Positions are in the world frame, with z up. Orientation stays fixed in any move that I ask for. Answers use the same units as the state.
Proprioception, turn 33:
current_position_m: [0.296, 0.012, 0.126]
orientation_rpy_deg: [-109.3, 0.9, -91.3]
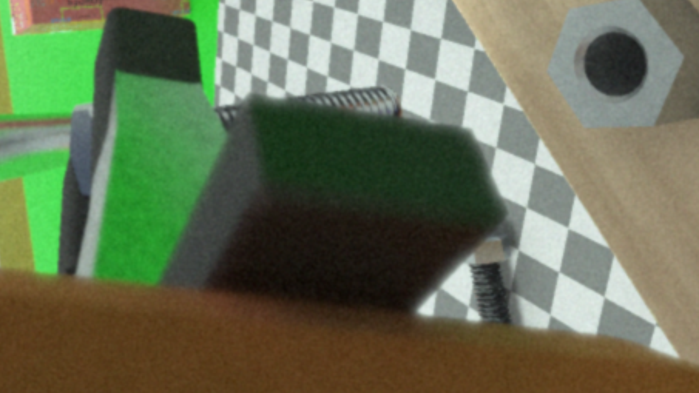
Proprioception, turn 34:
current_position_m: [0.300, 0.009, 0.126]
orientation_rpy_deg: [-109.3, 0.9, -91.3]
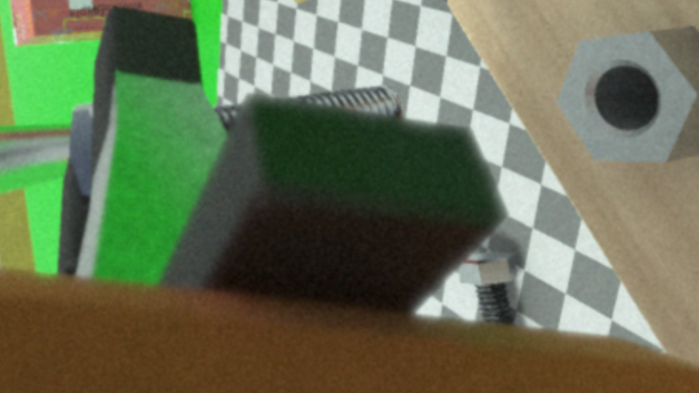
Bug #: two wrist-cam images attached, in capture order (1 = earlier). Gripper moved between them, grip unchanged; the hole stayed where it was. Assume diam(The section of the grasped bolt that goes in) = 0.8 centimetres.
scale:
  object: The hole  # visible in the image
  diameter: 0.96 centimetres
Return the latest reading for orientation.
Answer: [-109.3, 0.9, -91.3]

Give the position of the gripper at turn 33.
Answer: [0.296, 0.012, 0.126]

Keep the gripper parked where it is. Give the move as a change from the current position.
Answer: [0.000, 0.000, 0.000]
